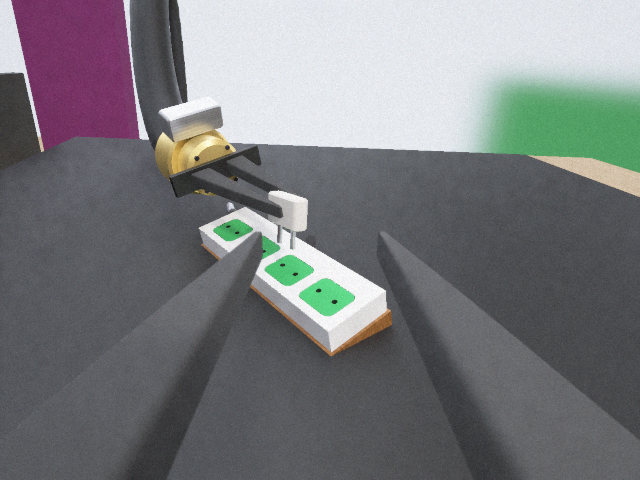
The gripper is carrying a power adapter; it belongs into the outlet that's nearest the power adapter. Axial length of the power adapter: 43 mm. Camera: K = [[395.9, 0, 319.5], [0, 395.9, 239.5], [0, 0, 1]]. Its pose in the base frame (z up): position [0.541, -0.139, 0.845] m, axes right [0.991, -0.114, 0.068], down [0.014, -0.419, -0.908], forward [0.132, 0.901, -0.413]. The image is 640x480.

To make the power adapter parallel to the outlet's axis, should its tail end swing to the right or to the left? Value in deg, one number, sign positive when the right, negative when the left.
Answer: -12
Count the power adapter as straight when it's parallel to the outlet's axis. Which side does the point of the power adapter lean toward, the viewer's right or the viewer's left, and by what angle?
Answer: The viewer's left, 12°
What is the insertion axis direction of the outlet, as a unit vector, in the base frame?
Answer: [0.20, 0.13, -0.97]
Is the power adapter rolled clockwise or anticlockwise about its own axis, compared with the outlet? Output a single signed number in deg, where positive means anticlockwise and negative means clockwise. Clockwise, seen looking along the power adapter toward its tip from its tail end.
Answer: 0
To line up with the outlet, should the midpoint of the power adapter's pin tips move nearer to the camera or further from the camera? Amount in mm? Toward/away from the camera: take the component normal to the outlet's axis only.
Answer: nearer, 0.9 mm
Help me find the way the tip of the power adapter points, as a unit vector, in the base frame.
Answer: [0.00, -0.12, -0.99]
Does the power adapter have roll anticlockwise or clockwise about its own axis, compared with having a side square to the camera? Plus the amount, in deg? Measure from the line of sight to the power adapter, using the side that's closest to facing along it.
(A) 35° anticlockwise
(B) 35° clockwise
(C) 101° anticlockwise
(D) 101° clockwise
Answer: A
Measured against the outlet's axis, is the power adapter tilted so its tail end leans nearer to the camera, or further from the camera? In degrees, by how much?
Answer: further, 14°
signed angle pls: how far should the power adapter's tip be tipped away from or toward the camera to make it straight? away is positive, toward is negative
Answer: +14°
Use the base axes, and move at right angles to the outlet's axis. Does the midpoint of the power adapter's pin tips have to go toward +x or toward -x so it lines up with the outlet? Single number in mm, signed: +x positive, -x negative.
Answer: -1.4
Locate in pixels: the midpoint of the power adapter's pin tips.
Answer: (285, 245)
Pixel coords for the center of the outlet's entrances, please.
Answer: (288, 269)
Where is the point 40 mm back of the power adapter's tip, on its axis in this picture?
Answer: (287, 198)
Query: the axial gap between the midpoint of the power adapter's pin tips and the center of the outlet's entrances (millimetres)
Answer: 23.9 mm
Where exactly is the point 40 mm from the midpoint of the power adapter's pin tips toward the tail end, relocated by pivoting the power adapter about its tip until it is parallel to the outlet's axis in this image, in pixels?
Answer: (277, 203)
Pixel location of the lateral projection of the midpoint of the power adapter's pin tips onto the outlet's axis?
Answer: (284, 246)
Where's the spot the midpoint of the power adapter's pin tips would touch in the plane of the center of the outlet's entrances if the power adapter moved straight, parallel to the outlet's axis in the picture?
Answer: (290, 268)
